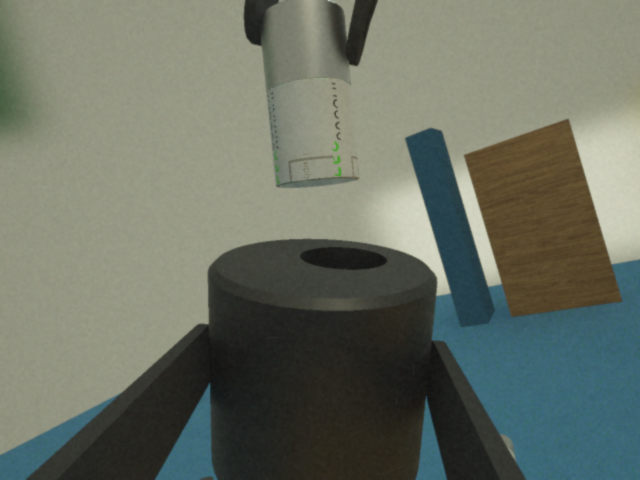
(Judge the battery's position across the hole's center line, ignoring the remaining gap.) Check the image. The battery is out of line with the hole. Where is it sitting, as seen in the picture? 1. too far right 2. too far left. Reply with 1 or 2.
2
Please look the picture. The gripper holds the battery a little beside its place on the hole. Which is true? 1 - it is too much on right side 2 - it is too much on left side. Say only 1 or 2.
2
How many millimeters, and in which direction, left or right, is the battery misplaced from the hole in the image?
9 mm, left
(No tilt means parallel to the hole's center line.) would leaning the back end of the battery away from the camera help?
no
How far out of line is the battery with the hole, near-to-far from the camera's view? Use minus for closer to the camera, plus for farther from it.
+3 mm
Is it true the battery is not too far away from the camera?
No
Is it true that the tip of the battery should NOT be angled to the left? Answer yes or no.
no
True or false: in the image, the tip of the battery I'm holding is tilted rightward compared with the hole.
True
